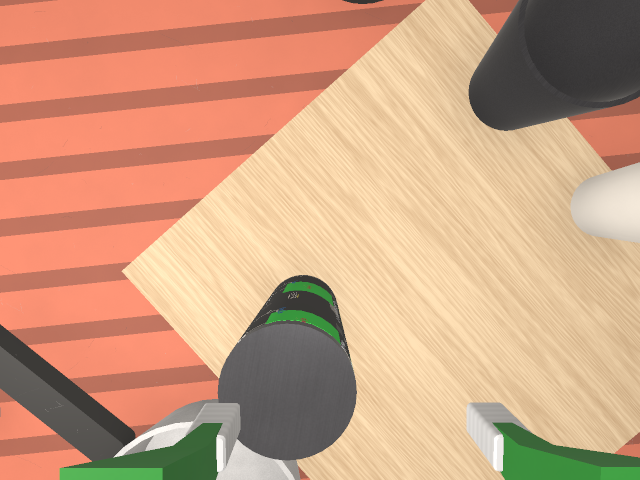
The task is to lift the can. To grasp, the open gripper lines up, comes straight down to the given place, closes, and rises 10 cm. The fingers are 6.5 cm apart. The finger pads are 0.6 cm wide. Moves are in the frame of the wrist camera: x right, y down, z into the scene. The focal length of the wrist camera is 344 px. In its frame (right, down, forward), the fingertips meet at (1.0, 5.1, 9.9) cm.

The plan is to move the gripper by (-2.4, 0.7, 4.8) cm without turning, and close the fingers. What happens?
It's held firmly, and lifts cleanly.

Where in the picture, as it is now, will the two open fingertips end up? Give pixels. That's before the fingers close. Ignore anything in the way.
(210, 374) and (362, 374)

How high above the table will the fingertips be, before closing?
11.8 cm
